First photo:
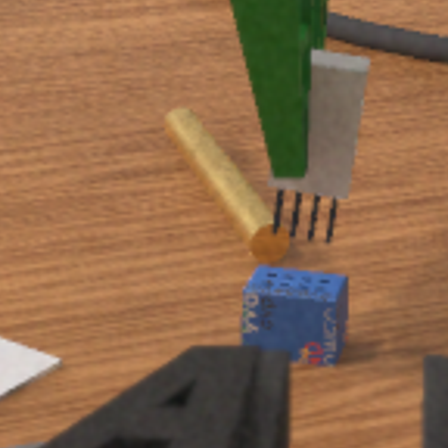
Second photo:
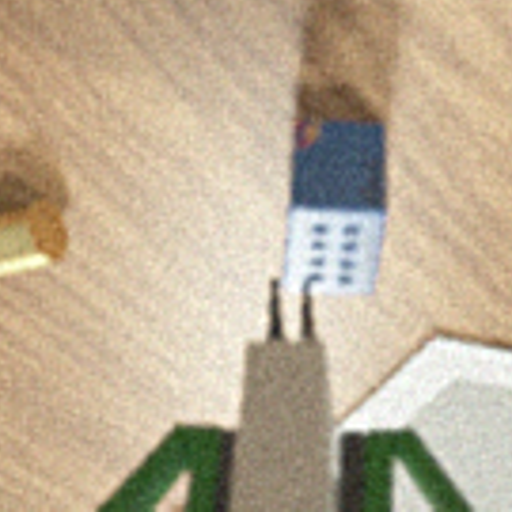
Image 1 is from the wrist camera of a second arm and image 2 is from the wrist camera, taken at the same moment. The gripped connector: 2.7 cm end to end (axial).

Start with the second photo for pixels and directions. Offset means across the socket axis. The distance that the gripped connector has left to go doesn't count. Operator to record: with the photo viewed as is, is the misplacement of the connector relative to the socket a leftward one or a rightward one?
Leftward
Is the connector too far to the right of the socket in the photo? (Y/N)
N
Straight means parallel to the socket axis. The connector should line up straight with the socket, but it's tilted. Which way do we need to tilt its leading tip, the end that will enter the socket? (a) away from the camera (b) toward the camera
b
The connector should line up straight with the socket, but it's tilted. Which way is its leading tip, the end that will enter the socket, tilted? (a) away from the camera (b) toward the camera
a
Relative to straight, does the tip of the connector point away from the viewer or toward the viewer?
away
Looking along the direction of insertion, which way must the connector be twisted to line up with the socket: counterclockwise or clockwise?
clockwise
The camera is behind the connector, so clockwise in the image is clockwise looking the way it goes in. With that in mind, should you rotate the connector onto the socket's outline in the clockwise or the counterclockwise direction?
Rotate it in the clockwise direction.
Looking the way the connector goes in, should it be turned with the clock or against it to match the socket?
With it
